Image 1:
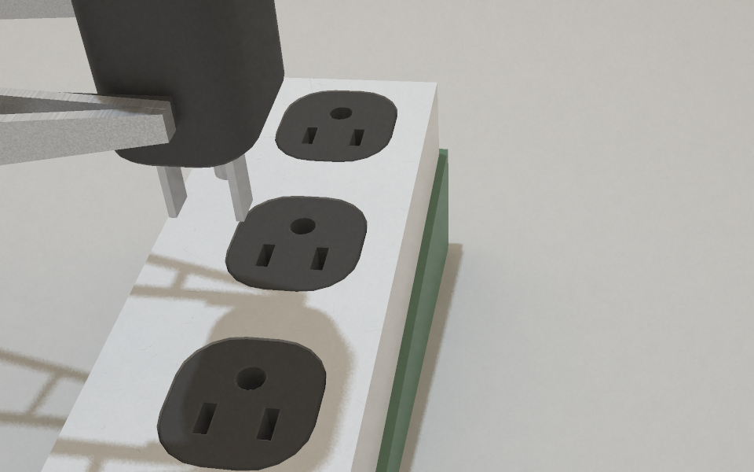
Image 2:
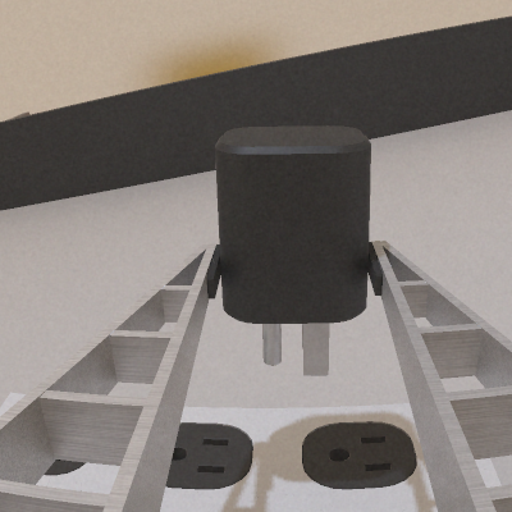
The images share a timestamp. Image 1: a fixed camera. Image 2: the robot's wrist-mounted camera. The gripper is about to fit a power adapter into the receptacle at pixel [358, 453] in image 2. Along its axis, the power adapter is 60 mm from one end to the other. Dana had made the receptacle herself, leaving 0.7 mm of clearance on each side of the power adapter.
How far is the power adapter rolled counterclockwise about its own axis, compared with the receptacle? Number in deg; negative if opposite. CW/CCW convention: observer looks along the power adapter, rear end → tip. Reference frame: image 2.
0
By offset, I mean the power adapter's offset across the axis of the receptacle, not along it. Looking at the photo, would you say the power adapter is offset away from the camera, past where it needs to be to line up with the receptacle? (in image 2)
No
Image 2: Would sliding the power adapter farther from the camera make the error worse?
No
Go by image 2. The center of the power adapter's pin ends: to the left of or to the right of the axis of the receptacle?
Left
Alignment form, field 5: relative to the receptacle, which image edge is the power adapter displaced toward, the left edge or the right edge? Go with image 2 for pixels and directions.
Left edge
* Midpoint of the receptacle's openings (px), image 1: [243, 399]
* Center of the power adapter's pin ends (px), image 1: [219, 193]
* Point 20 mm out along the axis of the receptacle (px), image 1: [227, 327]
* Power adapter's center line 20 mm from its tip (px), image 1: [200, 102]
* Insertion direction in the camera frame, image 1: [0.07, 0.76, 0.65]
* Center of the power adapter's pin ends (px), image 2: [295, 361]
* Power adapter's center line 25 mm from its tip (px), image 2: [294, 276]
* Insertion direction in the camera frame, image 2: [0.02, 0.98, 0.19]
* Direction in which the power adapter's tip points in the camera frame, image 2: [0.02, 0.98, 0.19]
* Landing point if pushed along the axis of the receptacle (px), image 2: [296, 463]
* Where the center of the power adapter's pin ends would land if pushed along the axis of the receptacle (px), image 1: [247, 331]
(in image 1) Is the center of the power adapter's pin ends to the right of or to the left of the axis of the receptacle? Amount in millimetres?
3.8 mm right
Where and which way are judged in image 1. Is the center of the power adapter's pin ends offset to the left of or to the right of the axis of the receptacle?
Right
